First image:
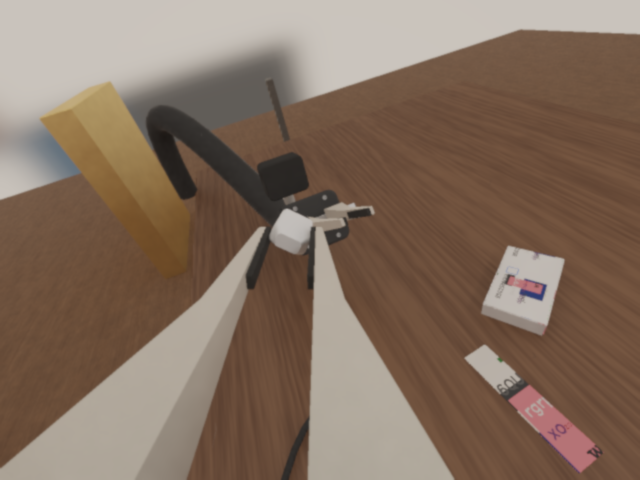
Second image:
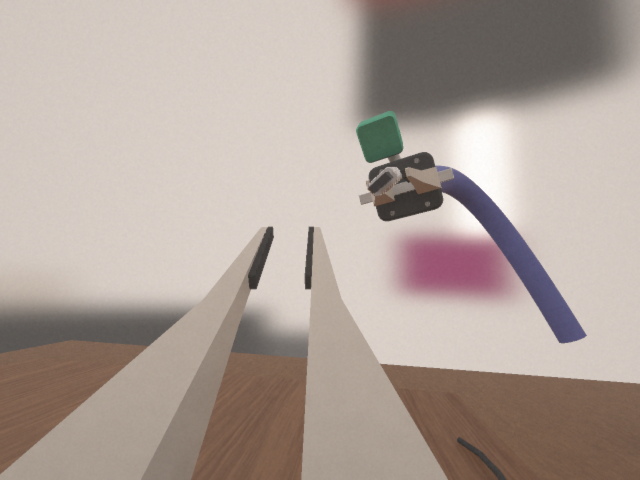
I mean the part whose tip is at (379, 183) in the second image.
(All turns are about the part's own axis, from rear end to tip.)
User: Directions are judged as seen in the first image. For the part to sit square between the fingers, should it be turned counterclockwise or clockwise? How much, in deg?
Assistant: Counterclockwise, 25.8°

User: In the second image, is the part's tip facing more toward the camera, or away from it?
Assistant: Toward
